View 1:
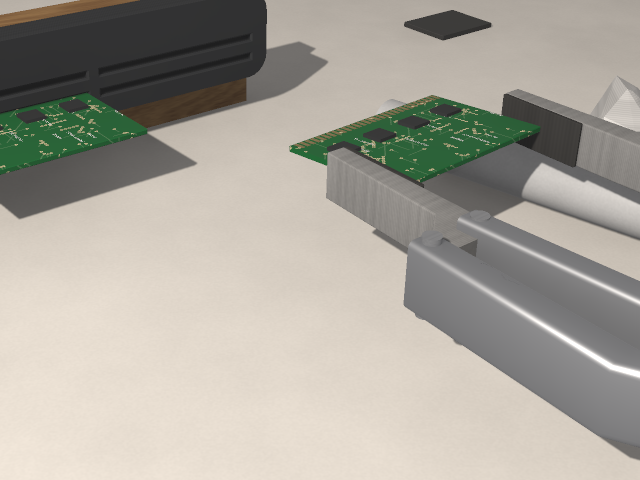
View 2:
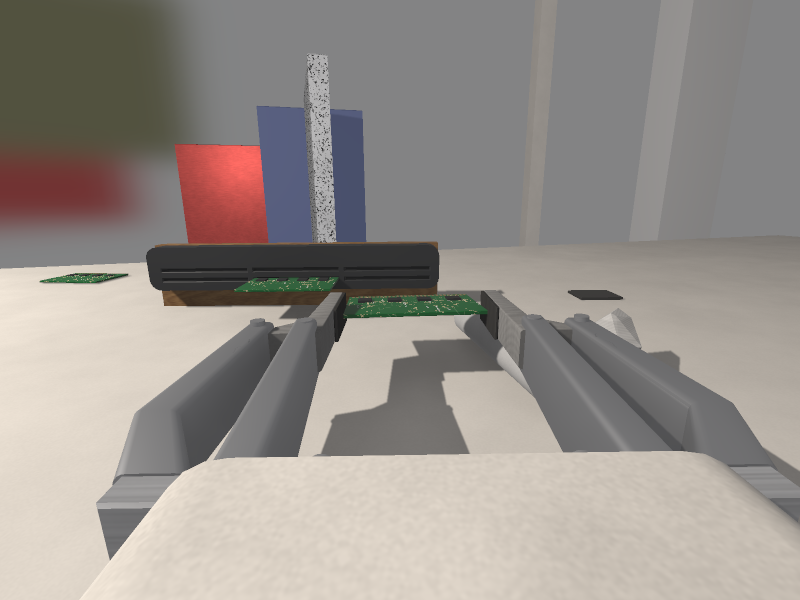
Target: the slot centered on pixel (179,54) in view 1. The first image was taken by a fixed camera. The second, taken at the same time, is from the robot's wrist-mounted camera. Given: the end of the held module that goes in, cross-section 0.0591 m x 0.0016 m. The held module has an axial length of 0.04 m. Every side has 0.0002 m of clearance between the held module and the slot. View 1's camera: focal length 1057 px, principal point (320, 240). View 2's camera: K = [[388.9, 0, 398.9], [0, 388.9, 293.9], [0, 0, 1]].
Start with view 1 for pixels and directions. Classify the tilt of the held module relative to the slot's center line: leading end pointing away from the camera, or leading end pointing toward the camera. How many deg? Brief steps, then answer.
If it were straight, the held module would be seen about 48° from end-on
It's seen about 49° from end-on
Its tail end leans 49 - 48 = 1° away from the camera, so its leading end points toward the camera
Final answer: toward, 1°

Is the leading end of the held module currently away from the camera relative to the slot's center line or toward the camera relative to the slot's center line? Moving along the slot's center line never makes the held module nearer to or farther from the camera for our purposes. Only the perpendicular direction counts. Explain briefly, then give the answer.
Leading end at (364, 121), slot at (179, 54)
Gap along the axis ≈ 76.8 mm
Pushed straight in, it lands at (210, 49)
Its miss has a component of 26.6 px away from the camera
Scale that way ≈ 2.38 px/mm
Offset = 26.6 / 2.38 = 11.2 mm
Final answer: away

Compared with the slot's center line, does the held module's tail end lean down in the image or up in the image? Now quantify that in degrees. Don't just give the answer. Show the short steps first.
Leading end at (364, 121)
30 mm back along its center line: (443, 147)
If it were straight, that would be at (439, 156)
The difference has a component of 10.0 px up in the image
At about 3.71 px/mm, that's 10.0 / 3.71 = 2.7 mm
Its tail end leans asin(2.7 / 30) = 5° that way, so its leading end points down in the image
Final answer: up, 5°
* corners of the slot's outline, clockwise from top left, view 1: (101, 69), (249, 34), (249, 40), (101, 75)
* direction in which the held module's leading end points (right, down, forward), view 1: [-0.69, -0.31, 0.65]
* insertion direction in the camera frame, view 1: [-0.65, -0.39, 0.65]
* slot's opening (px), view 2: (387, 268)
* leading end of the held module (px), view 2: (408, 296)
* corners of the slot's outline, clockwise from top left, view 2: (345, 267), (428, 266), (428, 269), (345, 270)
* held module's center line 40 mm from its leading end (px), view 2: (416, 314)
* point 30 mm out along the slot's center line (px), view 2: (385, 277)
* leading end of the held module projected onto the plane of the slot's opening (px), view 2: (405, 269)

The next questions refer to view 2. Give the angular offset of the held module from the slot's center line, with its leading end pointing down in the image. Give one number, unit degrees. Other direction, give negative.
4

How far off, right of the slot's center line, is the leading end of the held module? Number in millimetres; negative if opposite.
12.6

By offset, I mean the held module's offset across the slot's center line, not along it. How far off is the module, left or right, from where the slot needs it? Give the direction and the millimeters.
12.6 mm right
